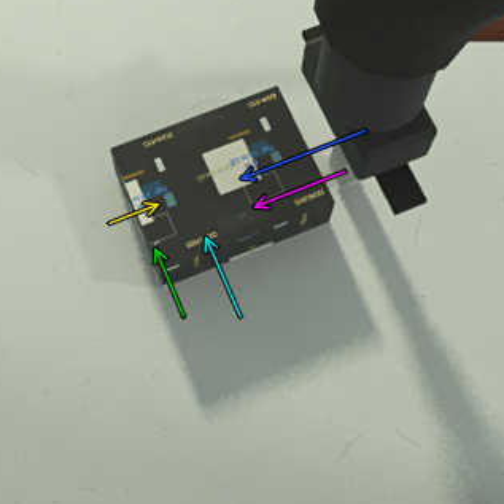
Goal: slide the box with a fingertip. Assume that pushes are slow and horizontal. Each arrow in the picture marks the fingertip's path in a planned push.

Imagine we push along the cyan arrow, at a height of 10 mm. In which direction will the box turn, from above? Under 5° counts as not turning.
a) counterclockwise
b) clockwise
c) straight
b
